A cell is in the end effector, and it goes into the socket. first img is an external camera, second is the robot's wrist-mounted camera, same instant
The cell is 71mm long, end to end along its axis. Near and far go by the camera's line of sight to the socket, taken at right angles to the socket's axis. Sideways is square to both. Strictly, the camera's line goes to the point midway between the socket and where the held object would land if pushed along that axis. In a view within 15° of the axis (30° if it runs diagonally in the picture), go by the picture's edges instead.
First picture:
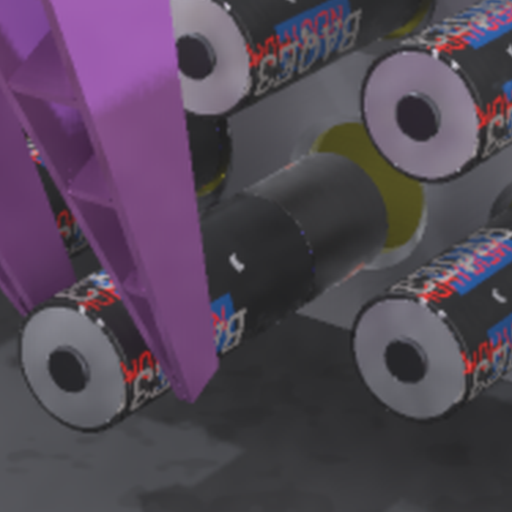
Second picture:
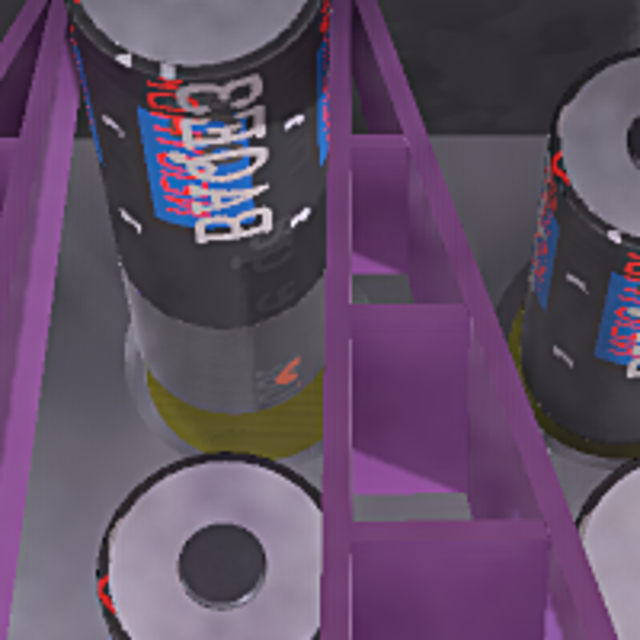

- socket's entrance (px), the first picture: (356, 192)
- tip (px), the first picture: (336, 211)
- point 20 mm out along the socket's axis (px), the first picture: (290, 232)
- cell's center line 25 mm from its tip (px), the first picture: (249, 262)
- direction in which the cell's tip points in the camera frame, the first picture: [0.54, -0.30, 0.78]
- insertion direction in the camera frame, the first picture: [0.54, -0.30, 0.79]
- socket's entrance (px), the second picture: (253, 352)
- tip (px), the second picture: (236, 321)
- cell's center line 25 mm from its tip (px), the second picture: (224, 215)
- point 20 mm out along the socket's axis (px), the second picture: (244, 274)
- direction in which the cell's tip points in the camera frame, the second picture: [-0.01, 0.41, 0.91]
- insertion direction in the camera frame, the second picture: [0.00, 0.41, 0.91]
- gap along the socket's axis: 9 mm
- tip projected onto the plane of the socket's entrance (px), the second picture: (240, 353)
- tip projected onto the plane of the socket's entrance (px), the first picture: (363, 194)
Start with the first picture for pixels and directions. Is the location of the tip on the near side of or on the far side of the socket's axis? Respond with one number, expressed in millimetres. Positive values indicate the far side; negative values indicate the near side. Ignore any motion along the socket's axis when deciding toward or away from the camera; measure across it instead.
-1
